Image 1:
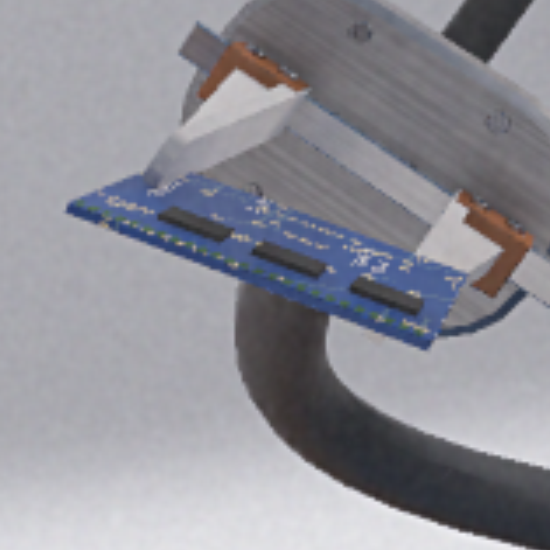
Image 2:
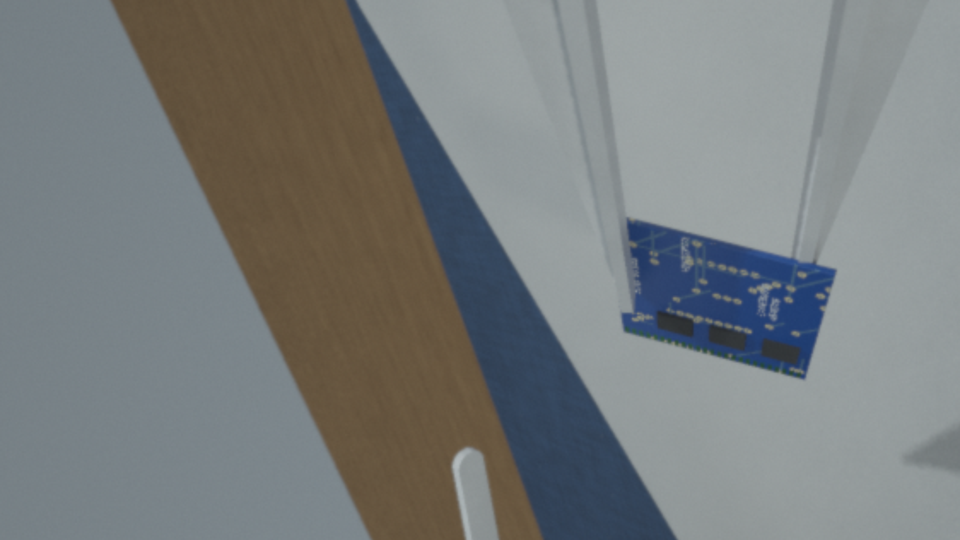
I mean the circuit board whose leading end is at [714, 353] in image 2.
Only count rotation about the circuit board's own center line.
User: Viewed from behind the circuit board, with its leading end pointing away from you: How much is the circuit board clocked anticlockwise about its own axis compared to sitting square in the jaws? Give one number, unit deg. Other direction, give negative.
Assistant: -15
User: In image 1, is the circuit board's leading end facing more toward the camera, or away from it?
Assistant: toward
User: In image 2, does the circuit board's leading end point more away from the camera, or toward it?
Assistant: away
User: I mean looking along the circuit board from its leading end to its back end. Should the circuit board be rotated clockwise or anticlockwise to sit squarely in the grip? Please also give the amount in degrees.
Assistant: 15 degrees clockwise
